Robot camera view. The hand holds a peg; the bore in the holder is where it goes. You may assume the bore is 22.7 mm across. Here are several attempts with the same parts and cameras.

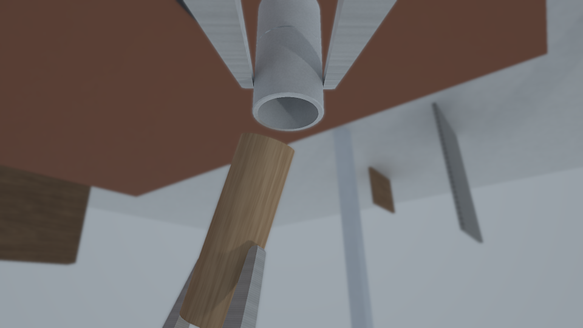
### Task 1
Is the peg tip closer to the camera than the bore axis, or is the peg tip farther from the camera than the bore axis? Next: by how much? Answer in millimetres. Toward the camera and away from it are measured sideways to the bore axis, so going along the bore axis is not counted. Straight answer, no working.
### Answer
Farther, 10.4 mm

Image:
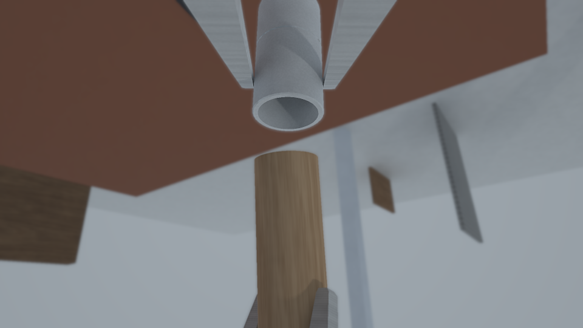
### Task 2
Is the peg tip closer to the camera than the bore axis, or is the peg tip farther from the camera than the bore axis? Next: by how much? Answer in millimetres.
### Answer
Closer, 2.4 mm

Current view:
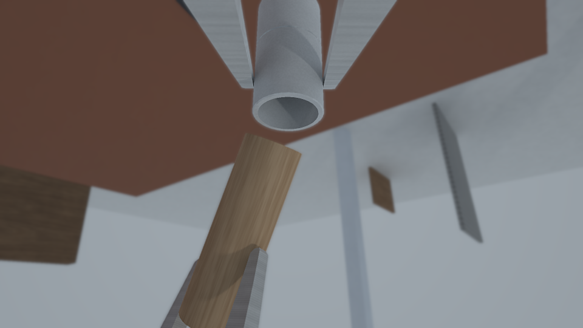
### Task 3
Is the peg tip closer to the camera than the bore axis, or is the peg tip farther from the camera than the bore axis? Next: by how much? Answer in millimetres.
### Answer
Farther, 2.6 mm

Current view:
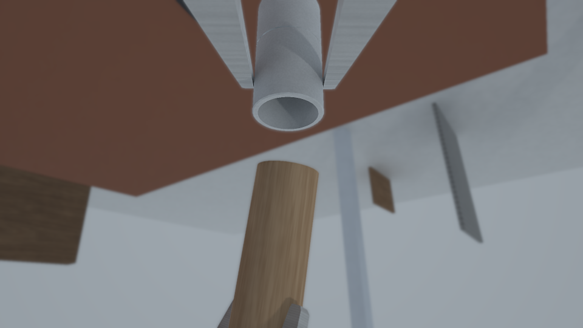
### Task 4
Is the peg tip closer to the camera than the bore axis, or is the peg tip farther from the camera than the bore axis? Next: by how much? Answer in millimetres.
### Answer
Farther, 2.0 mm

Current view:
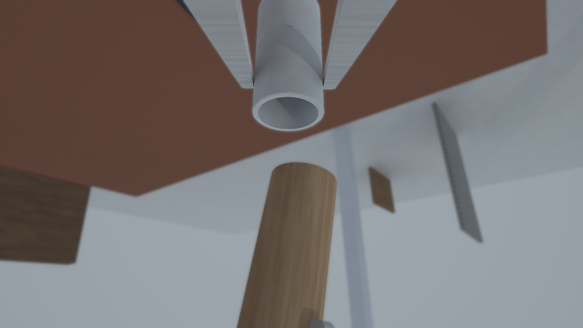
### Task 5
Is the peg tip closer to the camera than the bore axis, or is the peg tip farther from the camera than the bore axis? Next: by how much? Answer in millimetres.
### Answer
Closer, 3.5 mm

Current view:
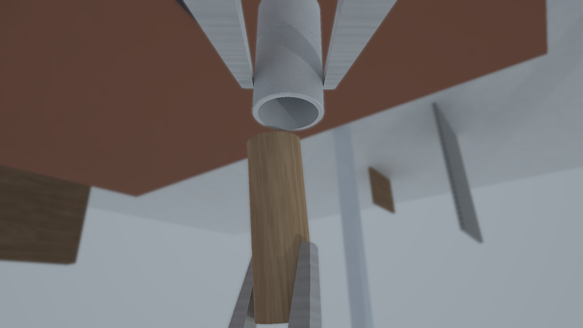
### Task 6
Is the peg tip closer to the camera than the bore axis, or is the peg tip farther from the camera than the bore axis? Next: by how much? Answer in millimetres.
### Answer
Farther, 17.3 mm

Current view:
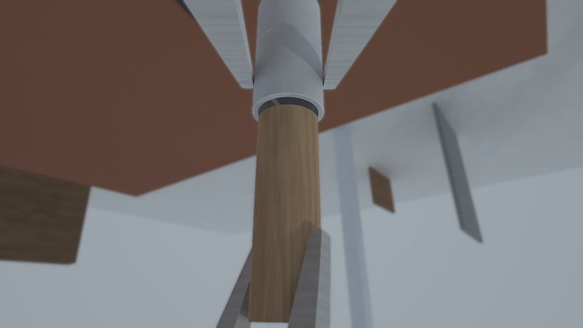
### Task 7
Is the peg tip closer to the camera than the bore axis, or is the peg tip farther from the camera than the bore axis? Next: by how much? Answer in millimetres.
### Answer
0.0 mm

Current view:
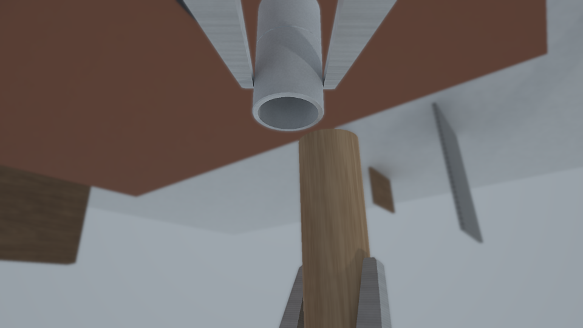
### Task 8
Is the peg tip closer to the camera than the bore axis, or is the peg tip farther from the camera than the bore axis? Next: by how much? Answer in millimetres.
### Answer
Farther, 3.5 mm
